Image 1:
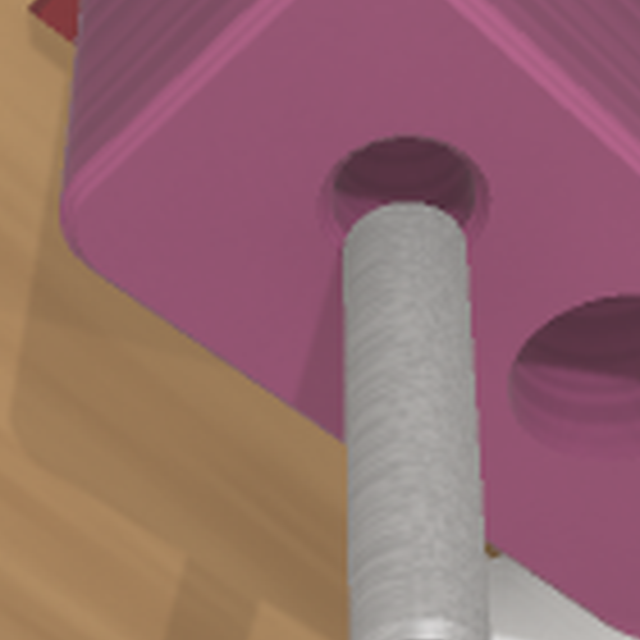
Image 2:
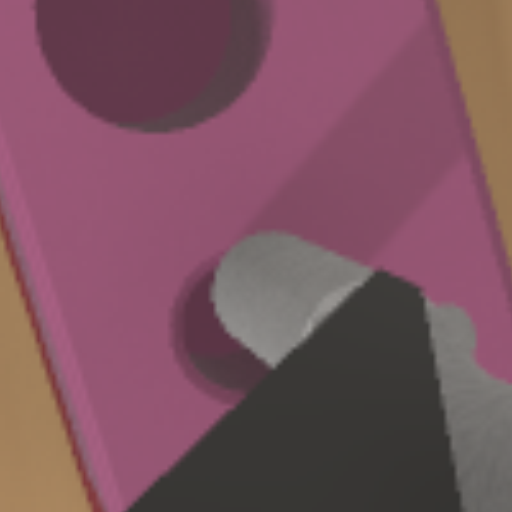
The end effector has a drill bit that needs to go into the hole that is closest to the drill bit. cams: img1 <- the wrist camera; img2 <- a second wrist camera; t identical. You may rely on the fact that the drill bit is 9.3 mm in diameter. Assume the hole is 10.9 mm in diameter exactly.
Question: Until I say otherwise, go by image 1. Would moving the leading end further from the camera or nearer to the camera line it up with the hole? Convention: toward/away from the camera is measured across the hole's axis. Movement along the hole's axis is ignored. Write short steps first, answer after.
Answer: Leading end at (404, 243), hole at (403, 207)
Gap along the axis ≈ 0.2 mm
Pushed straight in, it lands at (404, 242)
Its miss has a component of 34.9 px further from the camera
Scale that way ≈ 10.64 px/mm
Offset = 34.9 / 10.64 = 3.3 mm
=> nearer
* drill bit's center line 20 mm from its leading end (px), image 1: (411, 438)
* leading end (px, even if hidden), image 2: (269, 289)
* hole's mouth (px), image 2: (251, 326)
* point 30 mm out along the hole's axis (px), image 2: (322, 381)
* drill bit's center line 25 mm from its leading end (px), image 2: (329, 325)
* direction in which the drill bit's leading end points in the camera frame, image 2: [-0.16, -0.15, 0.98]
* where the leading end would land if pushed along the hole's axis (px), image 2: (269, 289)
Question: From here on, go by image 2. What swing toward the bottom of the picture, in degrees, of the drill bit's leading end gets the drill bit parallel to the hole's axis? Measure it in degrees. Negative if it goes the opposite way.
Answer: 0
